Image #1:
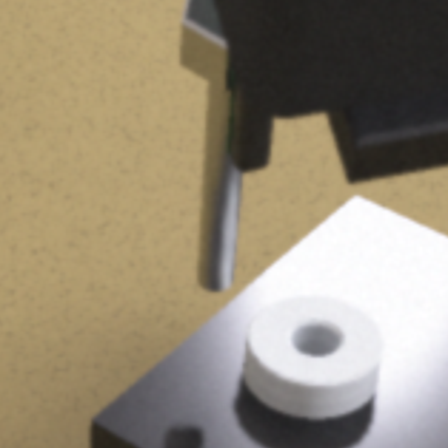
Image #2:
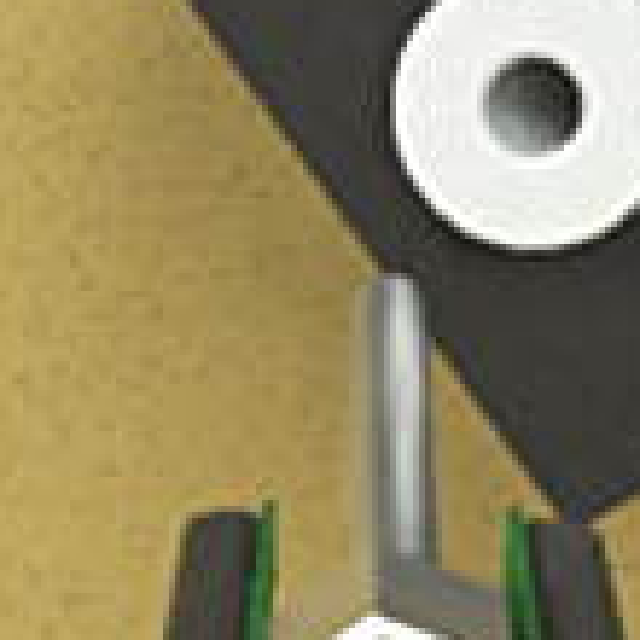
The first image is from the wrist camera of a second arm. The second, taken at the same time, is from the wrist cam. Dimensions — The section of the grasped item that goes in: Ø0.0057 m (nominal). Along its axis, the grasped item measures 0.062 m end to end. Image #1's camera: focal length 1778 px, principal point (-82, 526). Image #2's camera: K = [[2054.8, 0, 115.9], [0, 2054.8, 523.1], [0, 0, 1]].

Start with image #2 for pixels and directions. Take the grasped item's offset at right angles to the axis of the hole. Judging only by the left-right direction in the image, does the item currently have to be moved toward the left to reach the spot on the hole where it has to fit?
No
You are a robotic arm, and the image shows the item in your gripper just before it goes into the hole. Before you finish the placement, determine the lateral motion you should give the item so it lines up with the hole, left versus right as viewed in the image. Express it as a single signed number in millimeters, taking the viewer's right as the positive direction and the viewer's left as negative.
+8 mm
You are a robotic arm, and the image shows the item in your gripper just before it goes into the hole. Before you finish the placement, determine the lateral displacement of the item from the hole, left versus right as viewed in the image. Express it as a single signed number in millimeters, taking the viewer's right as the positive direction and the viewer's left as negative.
-8 mm
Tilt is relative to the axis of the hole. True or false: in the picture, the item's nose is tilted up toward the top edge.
True
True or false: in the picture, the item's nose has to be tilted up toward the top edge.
False
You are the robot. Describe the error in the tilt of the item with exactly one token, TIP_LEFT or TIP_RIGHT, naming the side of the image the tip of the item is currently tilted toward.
TIP_LEFT
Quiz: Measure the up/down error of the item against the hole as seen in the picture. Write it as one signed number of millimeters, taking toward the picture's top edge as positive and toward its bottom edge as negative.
-14 mm
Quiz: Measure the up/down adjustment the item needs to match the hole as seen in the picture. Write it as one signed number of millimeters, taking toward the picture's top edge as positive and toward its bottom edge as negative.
+14 mm
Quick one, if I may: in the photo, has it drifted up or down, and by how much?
Down, 14 mm
